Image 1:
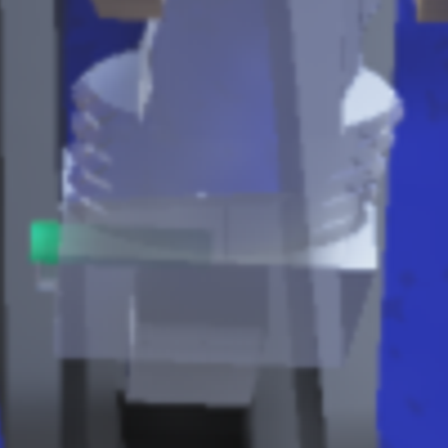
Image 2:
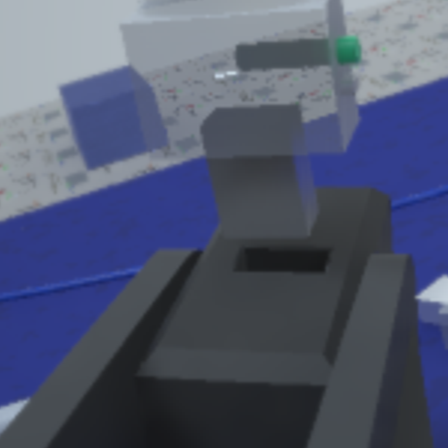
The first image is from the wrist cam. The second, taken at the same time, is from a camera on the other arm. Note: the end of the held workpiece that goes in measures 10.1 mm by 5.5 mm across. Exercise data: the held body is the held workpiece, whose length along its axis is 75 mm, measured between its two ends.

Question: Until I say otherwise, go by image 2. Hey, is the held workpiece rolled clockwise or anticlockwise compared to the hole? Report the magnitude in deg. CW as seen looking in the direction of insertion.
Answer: Clockwise, 3 deg
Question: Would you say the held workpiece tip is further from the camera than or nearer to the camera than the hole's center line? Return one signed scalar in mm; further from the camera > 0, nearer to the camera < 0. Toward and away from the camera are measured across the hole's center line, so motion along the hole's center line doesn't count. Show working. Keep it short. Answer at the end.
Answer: Image 2: leading end at (272, 227), hole at (282, 258)
Image 1: leading end at (187, 374), hole at (185, 425)
Let g be the gap along the axis, d the offset away from image 2's camera, and s the offset to the right in image 2
s ≈ -0.9 mm
In image 2 it looks 3.6 mm out along the axis: 0.89 g + 0.46 d = 3.6
In image 1 it looks 4.1 mm out along the axis: 0.35 g - 0.89 d - 0.29 s = 4.1
Solving: g = 5.2 mm, d = -2.3 mm
Answer: -2.3
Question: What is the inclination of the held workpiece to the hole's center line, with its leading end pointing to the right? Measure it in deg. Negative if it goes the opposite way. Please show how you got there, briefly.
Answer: Leading end at (272, 227)
20 mm back along its center line: (240, 65)
If it were straight, that would be at (256, 61)
The difference has a component of 16.2 px to the left
At about 9.18 px/mm, that's 16.2 / 9.18 = 1.8 mm
Its rear end leans asin(1.8 / 20) = 5° that way, so its leading end points to the right
Answer: 5
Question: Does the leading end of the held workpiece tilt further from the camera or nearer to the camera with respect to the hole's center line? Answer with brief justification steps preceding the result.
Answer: If it were straight, the held workpiece would be seen about 64° from end-on
It's seen about 63° from end-on
Its rear end leans 64 - 63 = 1° nearer to the camera, so its leading end points further from the camera
Answer: Further
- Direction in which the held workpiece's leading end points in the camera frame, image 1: [-0.11, 0.60, 0.79]
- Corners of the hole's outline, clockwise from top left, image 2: (244, 245), (331, 247), (323, 271), (232, 269)
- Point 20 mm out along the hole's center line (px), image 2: (267, 99)
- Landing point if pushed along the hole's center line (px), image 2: (276, 267)
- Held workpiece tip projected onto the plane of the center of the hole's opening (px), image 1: (187, 398)
